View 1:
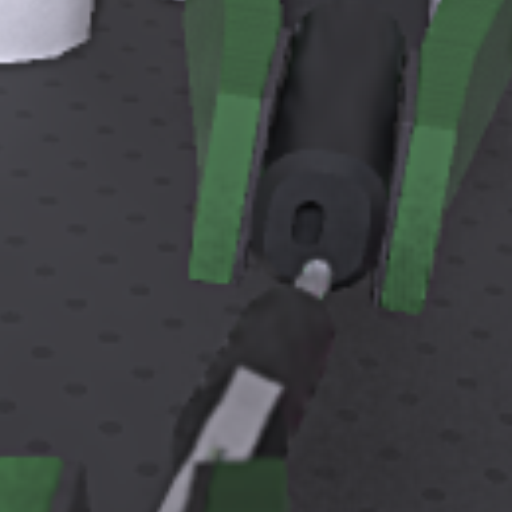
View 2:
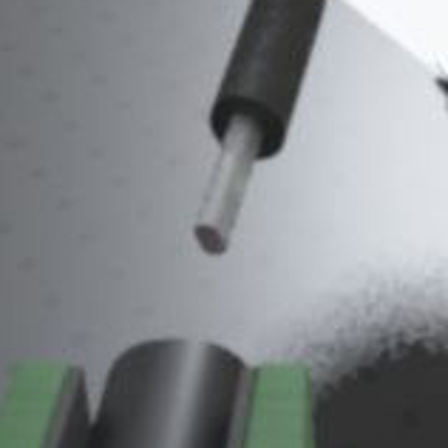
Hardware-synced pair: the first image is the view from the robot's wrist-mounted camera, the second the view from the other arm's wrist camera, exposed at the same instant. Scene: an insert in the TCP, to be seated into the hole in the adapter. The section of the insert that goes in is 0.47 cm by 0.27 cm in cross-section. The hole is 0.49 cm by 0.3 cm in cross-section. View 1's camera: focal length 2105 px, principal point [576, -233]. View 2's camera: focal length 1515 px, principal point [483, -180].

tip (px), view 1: [313, 284]
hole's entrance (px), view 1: [307, 224]
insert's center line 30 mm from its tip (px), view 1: [248, 406]
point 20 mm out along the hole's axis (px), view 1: [290, 320]
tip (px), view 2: [209, 240]
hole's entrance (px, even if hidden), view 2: [197, 386]
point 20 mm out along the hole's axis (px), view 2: [231, 235]
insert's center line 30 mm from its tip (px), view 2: [277, 38]
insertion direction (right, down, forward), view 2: [0.00, 0.43, -0.90]
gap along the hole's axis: 16.8 mm
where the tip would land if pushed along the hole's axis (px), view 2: [179, 368]
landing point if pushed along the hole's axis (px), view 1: [326, 206]

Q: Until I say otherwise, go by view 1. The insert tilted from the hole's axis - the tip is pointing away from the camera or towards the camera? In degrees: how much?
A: away, 8 deg

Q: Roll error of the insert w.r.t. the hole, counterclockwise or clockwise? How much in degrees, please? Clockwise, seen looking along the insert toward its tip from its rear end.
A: clockwise, 15 deg

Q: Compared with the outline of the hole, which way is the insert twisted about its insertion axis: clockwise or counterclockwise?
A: It's twisted clockwise.

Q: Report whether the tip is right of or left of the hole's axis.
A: right

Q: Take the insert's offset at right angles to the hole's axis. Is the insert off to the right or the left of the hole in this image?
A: The right

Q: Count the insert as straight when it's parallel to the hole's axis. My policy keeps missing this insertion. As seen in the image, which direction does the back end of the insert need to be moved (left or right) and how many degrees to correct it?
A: Right, 6 degrees

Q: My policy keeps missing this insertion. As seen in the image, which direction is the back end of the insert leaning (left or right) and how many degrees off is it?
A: Left, 6 degrees

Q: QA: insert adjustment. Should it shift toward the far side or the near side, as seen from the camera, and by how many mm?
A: Far side, 2.2 mm

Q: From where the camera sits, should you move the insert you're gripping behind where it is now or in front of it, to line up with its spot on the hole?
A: Behind
